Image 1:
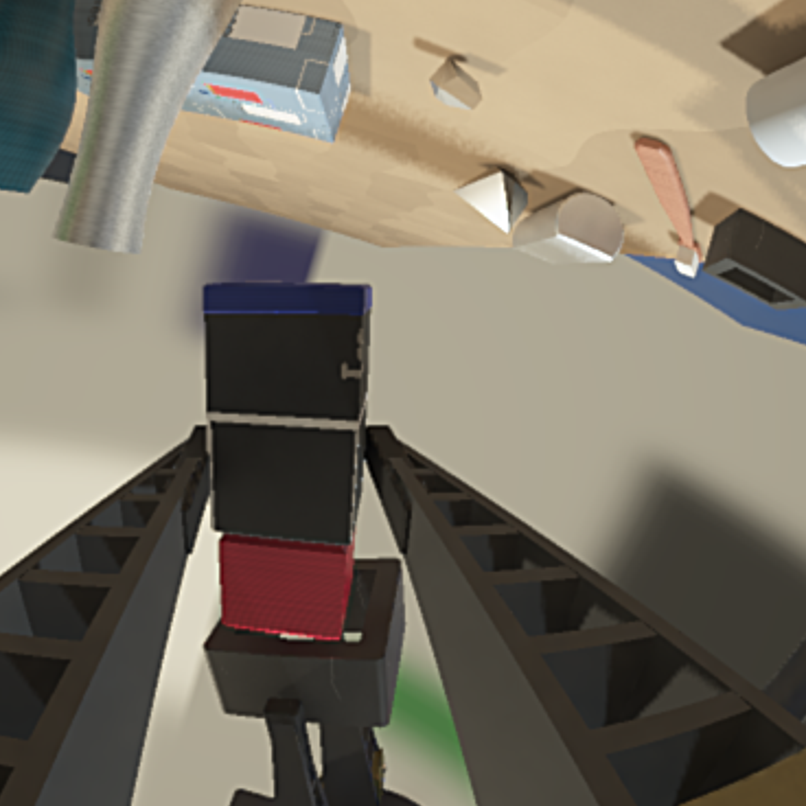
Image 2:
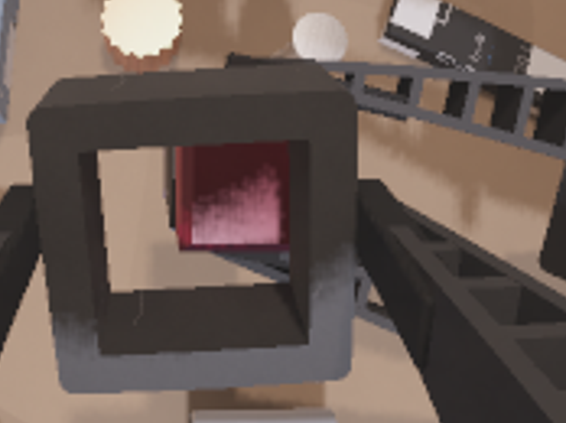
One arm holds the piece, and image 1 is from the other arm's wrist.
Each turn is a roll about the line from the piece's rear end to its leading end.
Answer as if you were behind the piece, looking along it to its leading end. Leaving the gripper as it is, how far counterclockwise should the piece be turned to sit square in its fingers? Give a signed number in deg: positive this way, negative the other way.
-2.4

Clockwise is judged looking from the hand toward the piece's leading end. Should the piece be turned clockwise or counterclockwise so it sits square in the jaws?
Clockwise

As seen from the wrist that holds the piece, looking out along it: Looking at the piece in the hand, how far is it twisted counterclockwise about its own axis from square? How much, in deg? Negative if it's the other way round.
2.4
